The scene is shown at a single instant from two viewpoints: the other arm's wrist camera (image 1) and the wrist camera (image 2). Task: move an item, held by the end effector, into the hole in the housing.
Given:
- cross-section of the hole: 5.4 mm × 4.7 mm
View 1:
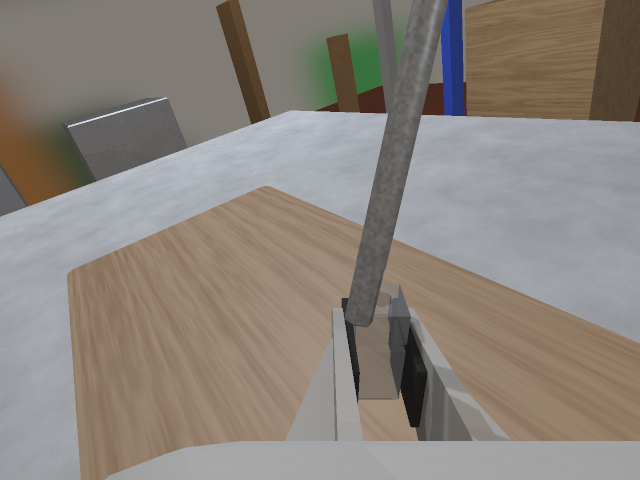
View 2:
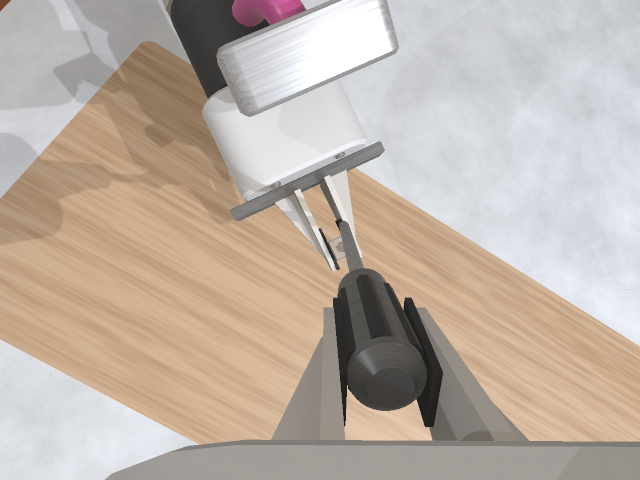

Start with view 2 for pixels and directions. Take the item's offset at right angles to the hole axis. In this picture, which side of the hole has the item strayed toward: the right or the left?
It has strayed toward the right.
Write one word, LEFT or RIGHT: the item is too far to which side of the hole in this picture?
RIGHT
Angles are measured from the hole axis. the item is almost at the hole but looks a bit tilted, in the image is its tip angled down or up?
its tip is angled up.
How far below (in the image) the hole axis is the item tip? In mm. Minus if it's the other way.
-11
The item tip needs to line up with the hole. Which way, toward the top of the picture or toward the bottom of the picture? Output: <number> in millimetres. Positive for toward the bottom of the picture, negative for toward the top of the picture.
11
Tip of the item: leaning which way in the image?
Right
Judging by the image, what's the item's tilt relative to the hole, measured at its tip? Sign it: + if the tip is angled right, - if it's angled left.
3°
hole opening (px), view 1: (379, 298)
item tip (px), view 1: (358, 321)
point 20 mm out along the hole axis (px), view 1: (388, 204)
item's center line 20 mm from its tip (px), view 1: (383, 207)
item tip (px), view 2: (343, 225)
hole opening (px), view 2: (342, 246)
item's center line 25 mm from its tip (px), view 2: (347, 238)
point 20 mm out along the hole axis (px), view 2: (347, 244)
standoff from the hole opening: 2 mm
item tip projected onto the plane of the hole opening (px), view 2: (343, 225)
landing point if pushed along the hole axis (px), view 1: (357, 331)
